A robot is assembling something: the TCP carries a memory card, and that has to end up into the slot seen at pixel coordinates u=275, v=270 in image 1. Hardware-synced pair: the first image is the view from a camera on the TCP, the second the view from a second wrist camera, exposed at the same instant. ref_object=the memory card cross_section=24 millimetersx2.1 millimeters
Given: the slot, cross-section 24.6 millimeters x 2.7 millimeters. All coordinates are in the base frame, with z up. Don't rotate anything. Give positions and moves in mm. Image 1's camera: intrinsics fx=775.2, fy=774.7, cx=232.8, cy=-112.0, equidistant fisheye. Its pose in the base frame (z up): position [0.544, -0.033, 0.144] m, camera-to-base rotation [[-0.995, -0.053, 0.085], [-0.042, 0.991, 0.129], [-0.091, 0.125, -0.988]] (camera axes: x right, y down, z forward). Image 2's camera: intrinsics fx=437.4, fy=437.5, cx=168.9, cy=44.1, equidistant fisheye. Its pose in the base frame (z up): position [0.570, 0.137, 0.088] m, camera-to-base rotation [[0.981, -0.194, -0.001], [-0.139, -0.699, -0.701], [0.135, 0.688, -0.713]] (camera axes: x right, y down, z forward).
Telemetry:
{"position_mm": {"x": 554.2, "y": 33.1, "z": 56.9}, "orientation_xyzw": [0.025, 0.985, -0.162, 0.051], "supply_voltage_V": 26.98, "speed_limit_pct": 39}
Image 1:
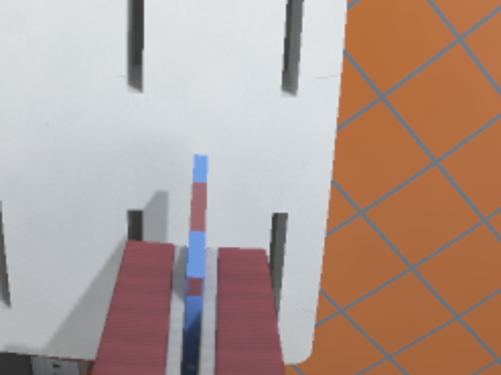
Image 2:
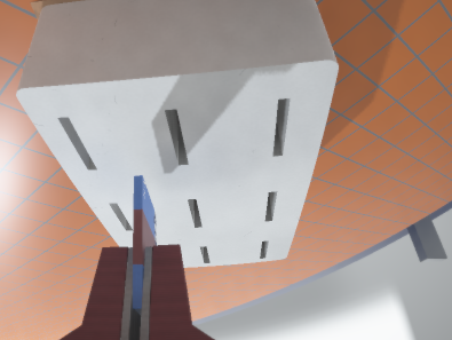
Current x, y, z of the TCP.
{"x": 554.2, "y": 33.1, "z": 56.9}
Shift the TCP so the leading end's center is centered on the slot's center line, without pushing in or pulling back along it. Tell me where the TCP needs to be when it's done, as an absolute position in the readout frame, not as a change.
{"x": 540.1, "y": 48.3, "z": 55.0}
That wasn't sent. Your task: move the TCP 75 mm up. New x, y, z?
{"x": 554.2, "y": 33.1, "z": 131.9}
